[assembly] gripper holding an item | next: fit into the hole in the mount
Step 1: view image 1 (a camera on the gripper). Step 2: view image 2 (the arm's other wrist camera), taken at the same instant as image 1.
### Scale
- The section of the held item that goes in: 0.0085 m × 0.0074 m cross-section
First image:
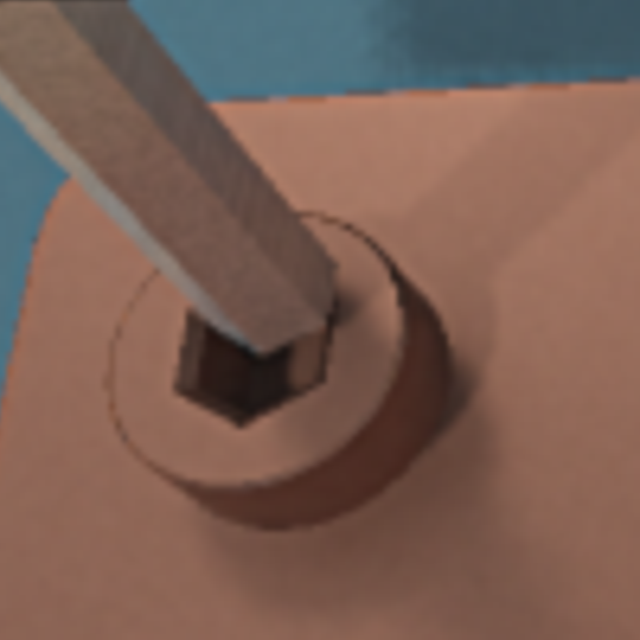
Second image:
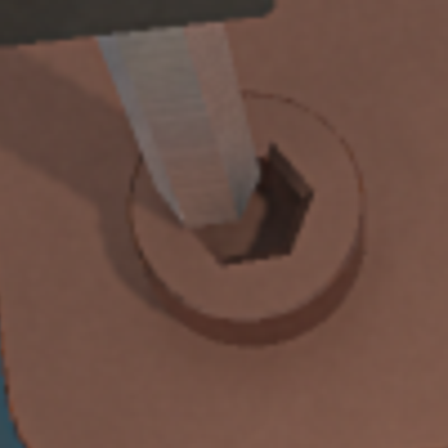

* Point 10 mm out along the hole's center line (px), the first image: [201, 297]
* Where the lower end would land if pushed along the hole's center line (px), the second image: [210, 189]
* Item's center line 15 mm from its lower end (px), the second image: [188, 119]
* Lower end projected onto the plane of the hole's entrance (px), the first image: [287, 305]
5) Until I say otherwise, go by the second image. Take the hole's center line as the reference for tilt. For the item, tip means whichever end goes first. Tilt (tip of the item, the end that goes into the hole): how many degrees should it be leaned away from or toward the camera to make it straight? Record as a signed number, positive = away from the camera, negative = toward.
2.0°
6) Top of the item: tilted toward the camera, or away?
Away
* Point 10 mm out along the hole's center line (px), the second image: [239, 166]
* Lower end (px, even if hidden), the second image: [209, 183]
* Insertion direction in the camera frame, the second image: [0.02, 0.30, 0.95]
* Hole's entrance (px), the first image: [256, 345]
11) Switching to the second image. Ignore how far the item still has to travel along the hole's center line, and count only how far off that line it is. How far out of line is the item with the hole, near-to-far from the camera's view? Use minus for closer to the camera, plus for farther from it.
+1.8 mm
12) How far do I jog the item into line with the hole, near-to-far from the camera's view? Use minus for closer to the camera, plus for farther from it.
-1.8 mm
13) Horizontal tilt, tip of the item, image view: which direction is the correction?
Left
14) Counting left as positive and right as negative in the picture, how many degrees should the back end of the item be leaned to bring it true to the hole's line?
-1.5°
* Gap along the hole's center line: 1.7 mm
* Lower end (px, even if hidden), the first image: [278, 297]
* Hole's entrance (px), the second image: [246, 202]
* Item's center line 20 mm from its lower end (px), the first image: [178, 182]
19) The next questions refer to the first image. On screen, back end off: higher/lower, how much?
Higher, 1.8°
